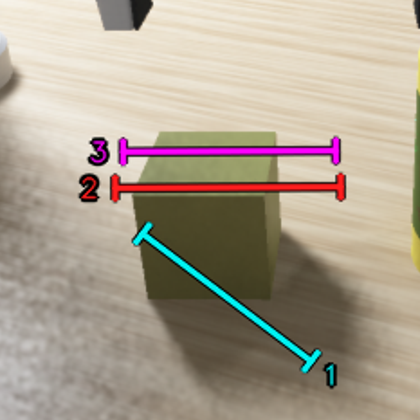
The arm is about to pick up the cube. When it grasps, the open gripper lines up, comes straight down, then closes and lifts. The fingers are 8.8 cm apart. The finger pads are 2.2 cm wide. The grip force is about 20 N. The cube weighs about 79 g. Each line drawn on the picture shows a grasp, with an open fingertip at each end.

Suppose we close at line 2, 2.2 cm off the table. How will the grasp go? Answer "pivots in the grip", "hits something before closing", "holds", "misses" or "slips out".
holds
